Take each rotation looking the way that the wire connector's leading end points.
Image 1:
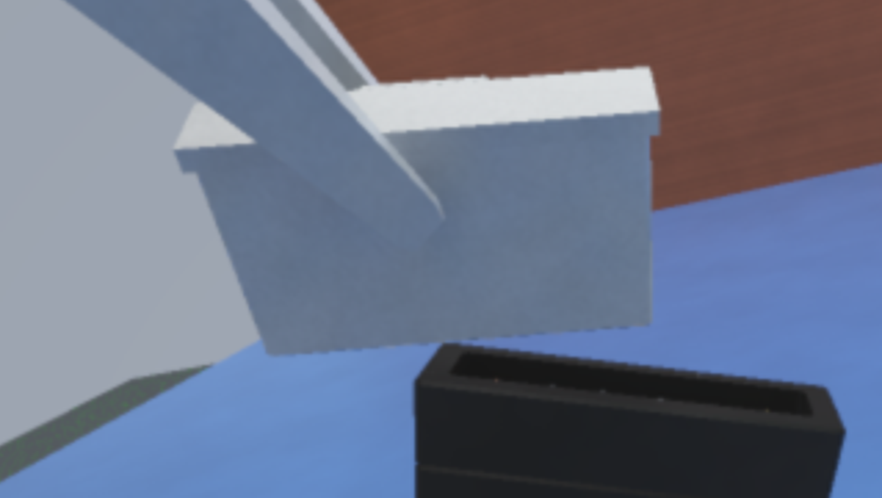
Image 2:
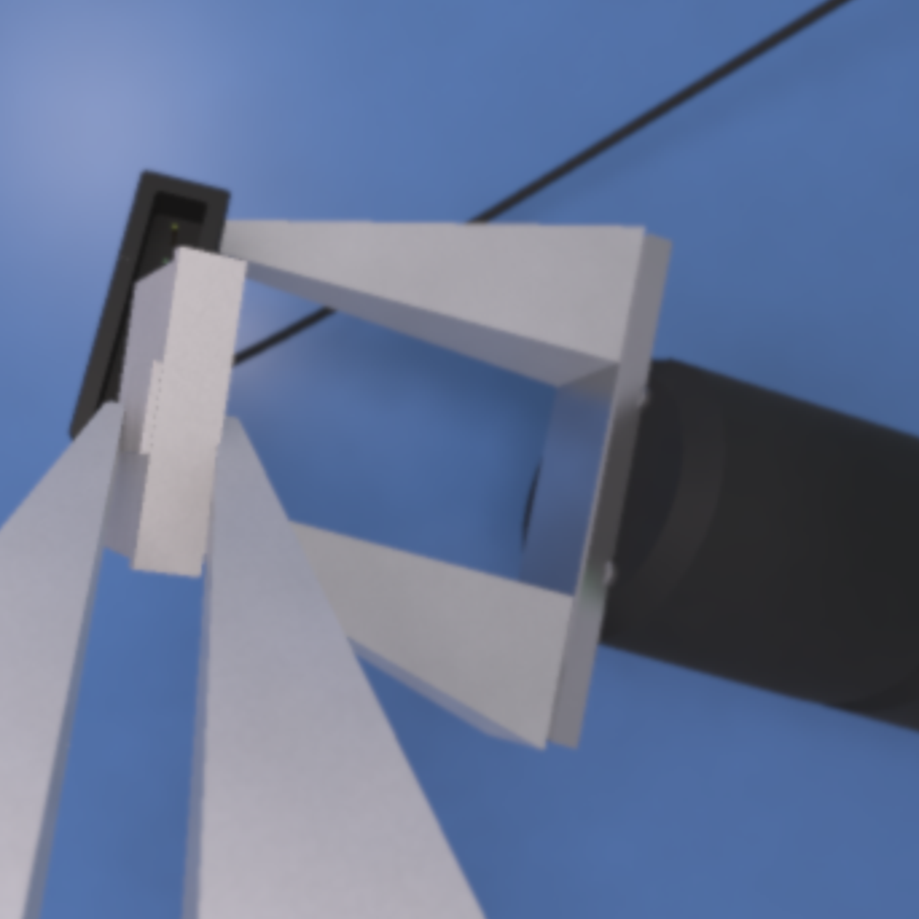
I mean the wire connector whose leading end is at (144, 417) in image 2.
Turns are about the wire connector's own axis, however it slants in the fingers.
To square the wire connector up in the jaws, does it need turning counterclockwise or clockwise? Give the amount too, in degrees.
2° counterclockwise
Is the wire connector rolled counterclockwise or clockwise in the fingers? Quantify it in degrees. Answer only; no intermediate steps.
2° clockwise
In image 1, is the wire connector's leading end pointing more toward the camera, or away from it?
Away
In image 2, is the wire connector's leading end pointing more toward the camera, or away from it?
Away
